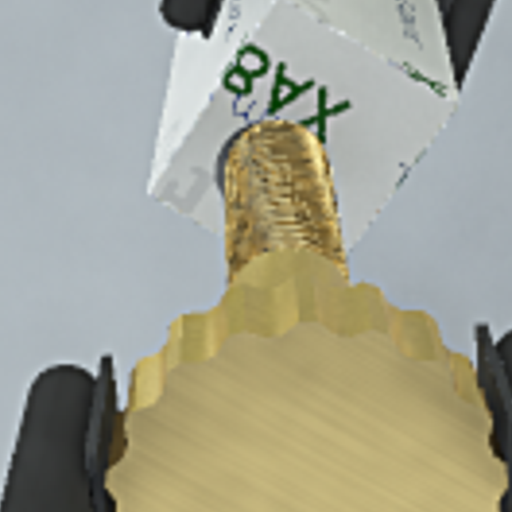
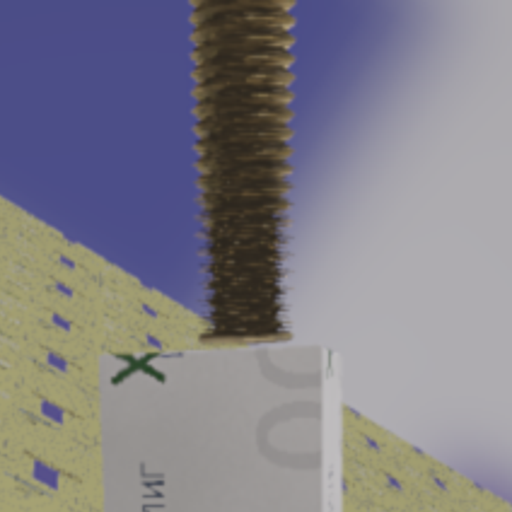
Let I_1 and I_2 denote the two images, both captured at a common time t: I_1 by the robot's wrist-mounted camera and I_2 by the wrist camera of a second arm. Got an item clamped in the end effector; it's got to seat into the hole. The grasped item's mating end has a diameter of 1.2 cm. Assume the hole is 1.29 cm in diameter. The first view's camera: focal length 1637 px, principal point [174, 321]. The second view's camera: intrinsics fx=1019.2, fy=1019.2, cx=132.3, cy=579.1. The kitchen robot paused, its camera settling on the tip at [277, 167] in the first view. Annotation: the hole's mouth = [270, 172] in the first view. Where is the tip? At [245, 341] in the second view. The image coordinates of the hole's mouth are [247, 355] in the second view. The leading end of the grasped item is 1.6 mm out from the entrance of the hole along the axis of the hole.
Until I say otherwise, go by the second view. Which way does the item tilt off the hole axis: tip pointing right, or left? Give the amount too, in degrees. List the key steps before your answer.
Tip at [245, 341]
30 mm back along its center line: [242, 69]
If it were straight, that would be at [241, 77]
The difference has a component of 1.1 px right
At about 8.79 px/mm, that's 1.1 / 8.79 = 0.1 mm
Its rear end leans asin(0.1 / 30) = 0° that way
So: 0°

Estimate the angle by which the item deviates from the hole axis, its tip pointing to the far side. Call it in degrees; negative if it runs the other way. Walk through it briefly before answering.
Tip at [245, 341]
30 mm back along its center line: [242, 69]
If it were straight, that would be at [241, 77]
The difference has a component of 9.1 px to the near side
At about 2.76 px/mm, that's 9.1 / 2.76 = 3.3 mm
Its rear end leans asin(3.3 / 30) = 6° that way, so its tip points to the far side
So: 6

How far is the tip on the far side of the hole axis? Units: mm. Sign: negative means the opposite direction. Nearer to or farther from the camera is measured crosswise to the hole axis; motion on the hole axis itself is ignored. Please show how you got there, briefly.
The second view: tip at [245, 341], hole at [247, 355]
The first view: tip at [277, 167], hole at [270, 172]
Let g be the gap along the axis, d the offset away from the second view's camera, and s the offset to the right in the second view
s ≈ -0.2 mm
In the second view it looks 1.7 mm out along the axis: 1.0 g - 0.04 d = 1.7
In the first view it looks -0.5 mm out along the axis: 0.41 g + 0.85 d - 0.33 s = -0.5
Solving: g = 1.6 mm, d = -1.5 mm
So: -1.5

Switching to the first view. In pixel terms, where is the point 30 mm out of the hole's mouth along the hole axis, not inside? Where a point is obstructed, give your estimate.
[265, 295]

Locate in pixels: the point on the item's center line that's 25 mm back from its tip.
[284, 245]

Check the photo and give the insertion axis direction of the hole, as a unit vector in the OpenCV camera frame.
[0.07, -0.49, 0.87]

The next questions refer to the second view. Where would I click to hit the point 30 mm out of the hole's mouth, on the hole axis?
[244, 95]

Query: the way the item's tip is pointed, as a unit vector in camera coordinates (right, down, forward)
[0.04, 0.96, 0.27]

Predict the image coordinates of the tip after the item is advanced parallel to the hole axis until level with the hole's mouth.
[245, 355]

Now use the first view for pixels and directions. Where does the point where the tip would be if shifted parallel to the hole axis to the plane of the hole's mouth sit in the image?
[277, 162]

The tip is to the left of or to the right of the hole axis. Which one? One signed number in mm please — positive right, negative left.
0.8
